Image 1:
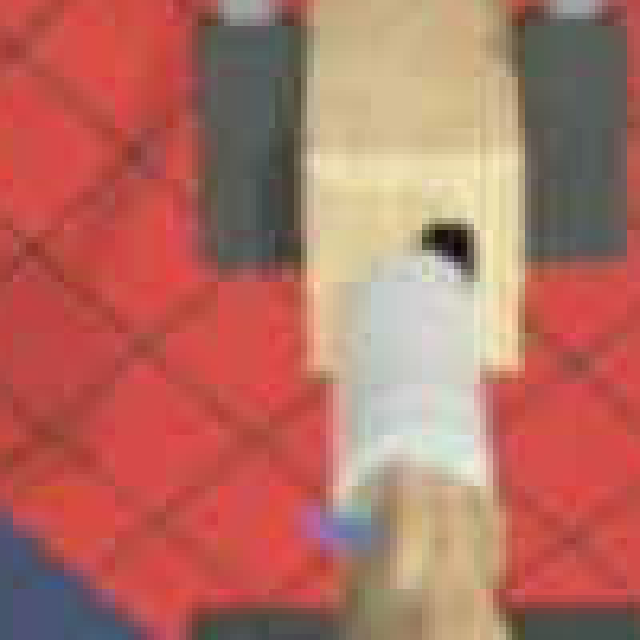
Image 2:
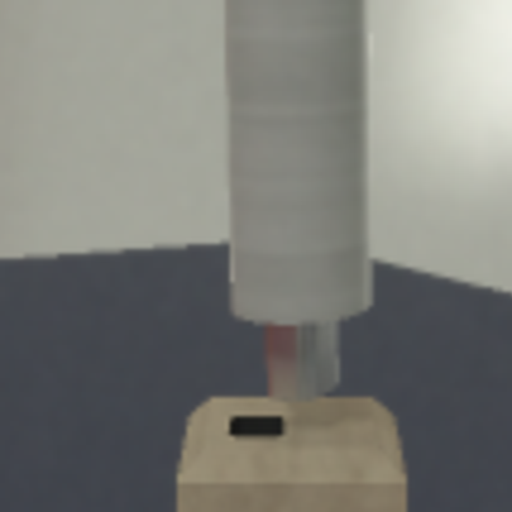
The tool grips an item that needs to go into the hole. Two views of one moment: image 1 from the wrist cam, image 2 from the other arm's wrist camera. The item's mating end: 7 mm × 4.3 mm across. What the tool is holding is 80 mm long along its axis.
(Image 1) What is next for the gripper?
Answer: Turn the item 23.9° anticlockwise, as seen from its tail end. Shift the item 3.8 mm to the right. Then push it straight in.
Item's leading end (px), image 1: (402, 281)
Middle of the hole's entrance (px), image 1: (447, 258)
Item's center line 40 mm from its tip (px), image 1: (413, 555)
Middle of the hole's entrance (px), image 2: (256, 426)
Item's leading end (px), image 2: (303, 391)
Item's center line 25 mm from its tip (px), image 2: (298, 83)
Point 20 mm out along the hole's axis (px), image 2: (255, 182)
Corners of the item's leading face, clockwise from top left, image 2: (261, 399), (296, 378), (343, 383), (310, 404)
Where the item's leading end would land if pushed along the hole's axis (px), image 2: (303, 425)
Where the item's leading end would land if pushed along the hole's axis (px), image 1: (402, 264)
